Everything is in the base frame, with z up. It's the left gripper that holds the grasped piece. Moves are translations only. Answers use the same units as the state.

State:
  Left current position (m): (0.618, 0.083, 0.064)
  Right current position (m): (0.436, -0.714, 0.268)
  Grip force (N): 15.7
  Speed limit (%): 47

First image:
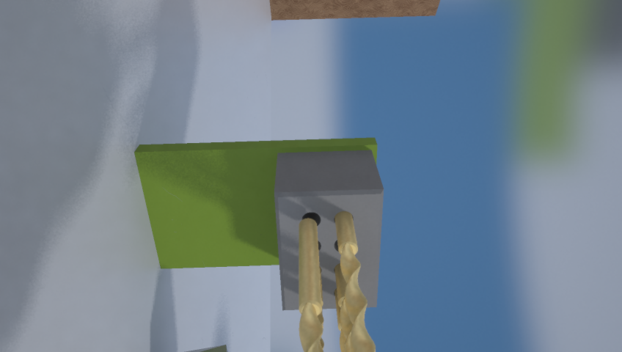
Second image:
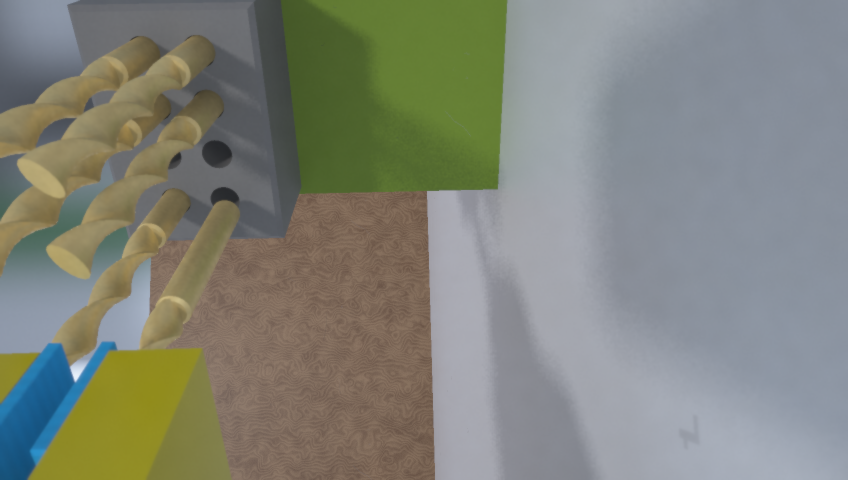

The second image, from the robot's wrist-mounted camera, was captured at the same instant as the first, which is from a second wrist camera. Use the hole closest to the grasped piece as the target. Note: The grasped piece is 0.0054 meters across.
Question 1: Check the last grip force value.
15.7 N
